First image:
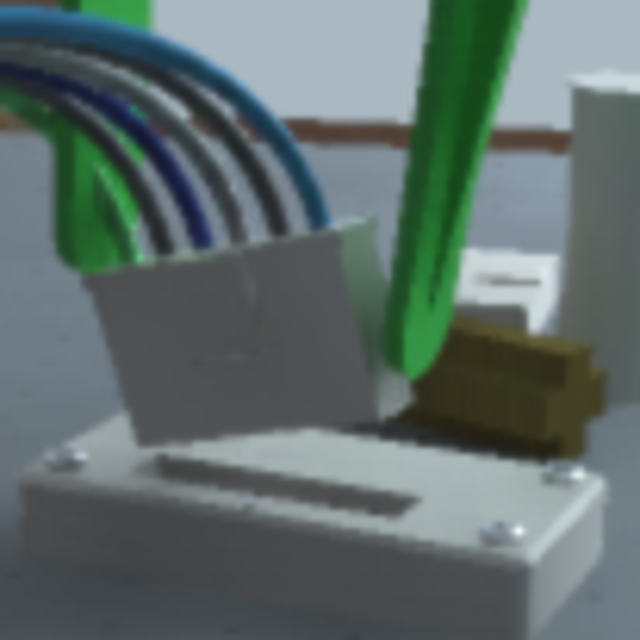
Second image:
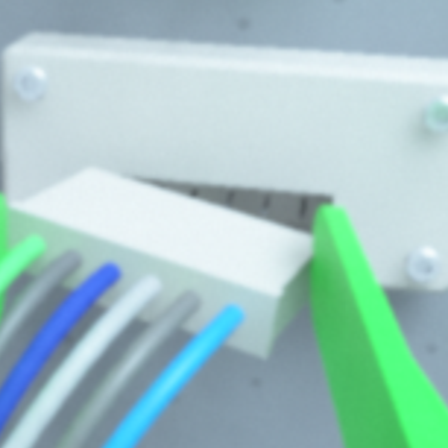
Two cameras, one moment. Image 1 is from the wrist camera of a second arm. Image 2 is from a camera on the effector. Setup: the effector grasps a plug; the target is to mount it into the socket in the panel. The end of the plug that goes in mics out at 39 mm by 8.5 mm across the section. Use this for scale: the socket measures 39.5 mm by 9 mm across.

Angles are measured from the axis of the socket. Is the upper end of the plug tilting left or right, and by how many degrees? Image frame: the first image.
Left, 14 degrees
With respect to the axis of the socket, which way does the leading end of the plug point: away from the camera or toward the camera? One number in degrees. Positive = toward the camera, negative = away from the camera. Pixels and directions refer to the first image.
8
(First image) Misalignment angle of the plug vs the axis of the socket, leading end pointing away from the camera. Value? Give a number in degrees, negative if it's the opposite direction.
-8
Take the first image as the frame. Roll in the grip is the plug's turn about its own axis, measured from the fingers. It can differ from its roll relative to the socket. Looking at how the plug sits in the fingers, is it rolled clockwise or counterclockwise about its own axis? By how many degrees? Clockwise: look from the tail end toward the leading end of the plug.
Clockwise, 7°
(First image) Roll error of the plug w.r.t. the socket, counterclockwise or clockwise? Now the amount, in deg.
Clockwise, 7°
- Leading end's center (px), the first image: (272,426)
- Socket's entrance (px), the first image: (274,485)
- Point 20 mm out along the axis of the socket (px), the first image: (269,334)
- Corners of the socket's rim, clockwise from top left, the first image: (126,473), (158,453), (424,497), (398,519)
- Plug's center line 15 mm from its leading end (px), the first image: (241,310)
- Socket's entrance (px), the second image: (206,210)
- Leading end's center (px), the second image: (199,227)
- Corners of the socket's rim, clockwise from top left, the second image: (86,172), (334,194), (329,248), (85,225)
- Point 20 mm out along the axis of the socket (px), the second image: (188,257)
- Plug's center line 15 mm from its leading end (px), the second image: (157,259)
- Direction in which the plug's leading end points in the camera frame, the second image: [0.44, -0.27, 0.86]
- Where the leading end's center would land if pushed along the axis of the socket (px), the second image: (206,210)
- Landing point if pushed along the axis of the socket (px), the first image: (274,485)
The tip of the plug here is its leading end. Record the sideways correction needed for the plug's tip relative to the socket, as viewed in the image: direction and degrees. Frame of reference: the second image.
Left, 15°
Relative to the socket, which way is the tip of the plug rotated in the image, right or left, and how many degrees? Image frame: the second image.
Right, 15 degrees
